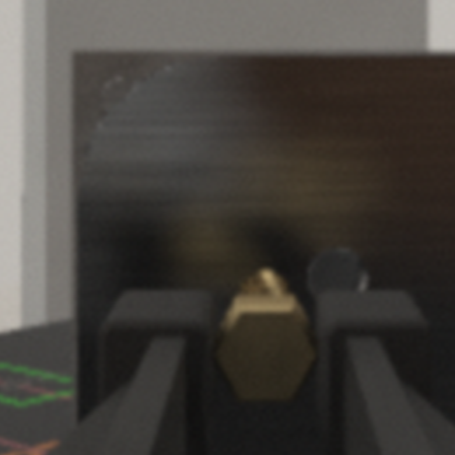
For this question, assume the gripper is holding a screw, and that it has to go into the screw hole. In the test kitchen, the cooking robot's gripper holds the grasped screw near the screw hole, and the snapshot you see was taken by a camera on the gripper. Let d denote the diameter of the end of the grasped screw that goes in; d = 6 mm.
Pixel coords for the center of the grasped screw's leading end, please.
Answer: (265, 296)

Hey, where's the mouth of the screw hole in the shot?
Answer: (337, 277)

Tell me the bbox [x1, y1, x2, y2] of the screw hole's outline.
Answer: [311, 251, 362, 303]

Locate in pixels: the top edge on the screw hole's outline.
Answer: (337, 251)

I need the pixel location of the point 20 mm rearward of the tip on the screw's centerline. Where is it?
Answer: (265, 330)

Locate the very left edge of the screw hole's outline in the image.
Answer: (311, 278)

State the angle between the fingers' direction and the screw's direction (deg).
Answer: 0

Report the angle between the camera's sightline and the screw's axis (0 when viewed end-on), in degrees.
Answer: 10

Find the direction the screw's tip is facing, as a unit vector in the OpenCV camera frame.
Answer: [0.00, 0.00, 1.00]

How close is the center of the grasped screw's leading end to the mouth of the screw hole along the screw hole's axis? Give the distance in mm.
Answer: Unclear when looking along the axis: about 3 to 21 mm. A side view would help.

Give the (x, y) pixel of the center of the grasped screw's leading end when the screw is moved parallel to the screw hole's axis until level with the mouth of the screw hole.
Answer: (256, 283)

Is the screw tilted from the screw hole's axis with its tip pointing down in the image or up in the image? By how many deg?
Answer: 0°

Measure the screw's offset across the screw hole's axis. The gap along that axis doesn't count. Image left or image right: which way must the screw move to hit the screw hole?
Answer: Image right

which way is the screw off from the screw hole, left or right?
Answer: left

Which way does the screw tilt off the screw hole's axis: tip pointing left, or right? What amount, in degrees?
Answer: 7° right

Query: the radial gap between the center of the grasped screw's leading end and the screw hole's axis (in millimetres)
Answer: 10.3
